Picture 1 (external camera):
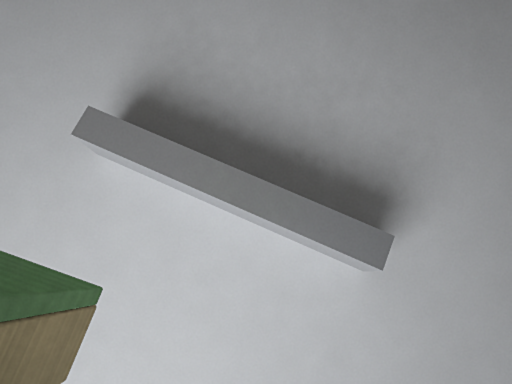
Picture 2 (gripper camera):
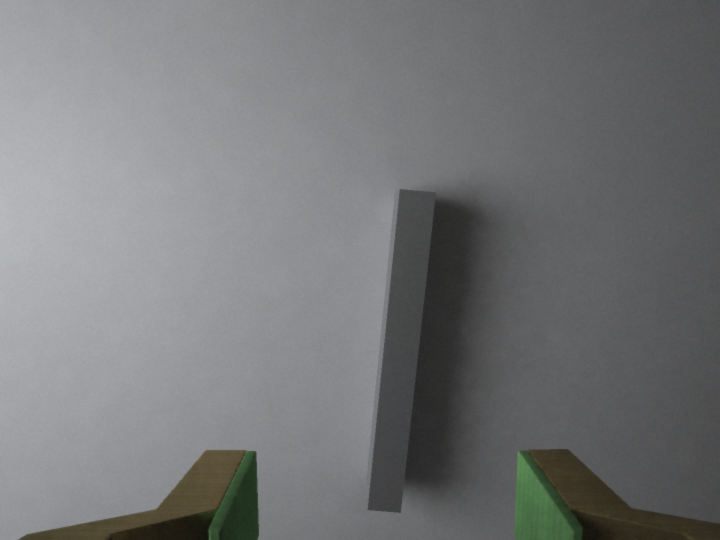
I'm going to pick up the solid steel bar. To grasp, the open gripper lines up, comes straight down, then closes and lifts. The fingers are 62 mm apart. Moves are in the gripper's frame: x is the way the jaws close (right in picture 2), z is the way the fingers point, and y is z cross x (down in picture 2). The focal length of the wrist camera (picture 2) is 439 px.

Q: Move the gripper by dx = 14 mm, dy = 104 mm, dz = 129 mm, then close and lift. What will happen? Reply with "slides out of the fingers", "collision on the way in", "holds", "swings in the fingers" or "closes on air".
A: closes on air

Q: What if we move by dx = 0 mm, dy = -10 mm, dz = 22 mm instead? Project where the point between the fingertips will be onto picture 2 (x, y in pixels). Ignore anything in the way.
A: [382, 412]

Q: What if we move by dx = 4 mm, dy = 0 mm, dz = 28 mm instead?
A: [394, 434]

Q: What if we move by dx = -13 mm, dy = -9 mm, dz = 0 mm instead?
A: [330, 457]

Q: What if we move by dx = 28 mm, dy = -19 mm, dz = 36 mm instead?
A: [468, 365]

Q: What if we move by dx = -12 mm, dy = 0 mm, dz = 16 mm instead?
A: [338, 455]

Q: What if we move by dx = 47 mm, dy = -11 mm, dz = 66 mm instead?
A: [497, 360]

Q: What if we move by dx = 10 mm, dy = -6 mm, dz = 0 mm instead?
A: [427, 469]
